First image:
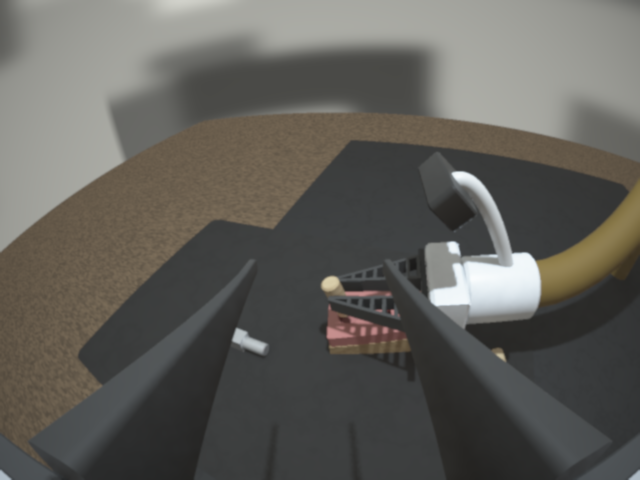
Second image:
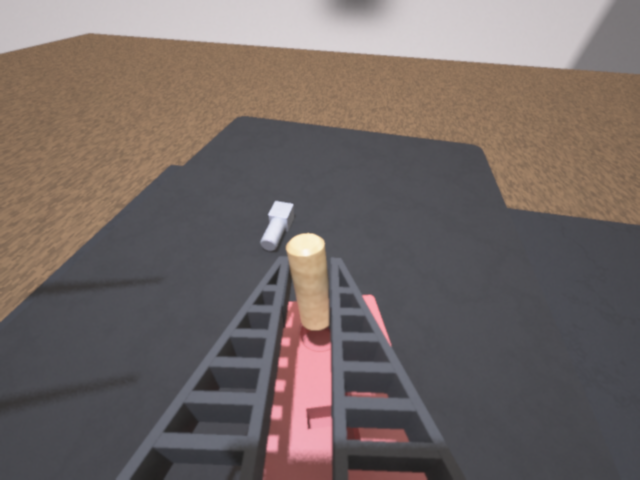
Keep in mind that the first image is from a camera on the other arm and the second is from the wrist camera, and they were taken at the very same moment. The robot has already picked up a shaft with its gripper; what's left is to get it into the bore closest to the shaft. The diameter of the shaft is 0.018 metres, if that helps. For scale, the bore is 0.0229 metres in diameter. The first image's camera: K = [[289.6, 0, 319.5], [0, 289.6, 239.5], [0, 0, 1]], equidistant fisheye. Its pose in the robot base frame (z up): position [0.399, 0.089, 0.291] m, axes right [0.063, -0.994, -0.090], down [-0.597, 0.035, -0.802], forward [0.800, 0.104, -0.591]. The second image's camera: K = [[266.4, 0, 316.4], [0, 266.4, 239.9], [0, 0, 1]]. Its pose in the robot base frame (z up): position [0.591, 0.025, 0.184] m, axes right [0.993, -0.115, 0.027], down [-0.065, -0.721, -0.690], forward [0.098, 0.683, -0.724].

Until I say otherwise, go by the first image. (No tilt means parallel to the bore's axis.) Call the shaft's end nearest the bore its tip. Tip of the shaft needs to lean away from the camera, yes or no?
No
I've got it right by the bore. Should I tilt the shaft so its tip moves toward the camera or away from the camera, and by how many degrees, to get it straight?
Tip toward the camera, 5°
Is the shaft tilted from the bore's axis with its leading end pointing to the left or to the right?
Right
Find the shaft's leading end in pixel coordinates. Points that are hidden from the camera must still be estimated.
(345, 311)
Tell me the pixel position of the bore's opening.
(348, 314)
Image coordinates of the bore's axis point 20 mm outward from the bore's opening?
(345, 303)
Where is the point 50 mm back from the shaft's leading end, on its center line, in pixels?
(330, 284)
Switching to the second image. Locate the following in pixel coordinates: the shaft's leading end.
(317, 319)
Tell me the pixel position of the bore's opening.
(319, 331)
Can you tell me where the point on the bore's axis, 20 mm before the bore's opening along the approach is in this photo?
(320, 310)
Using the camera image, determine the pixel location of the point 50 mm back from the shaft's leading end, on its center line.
(305, 246)
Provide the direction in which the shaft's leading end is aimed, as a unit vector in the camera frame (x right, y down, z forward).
[0.11, 0.85, 0.52]
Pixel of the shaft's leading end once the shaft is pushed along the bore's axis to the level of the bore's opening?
(316, 328)
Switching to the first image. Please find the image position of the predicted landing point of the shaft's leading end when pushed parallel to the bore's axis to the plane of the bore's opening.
(346, 316)
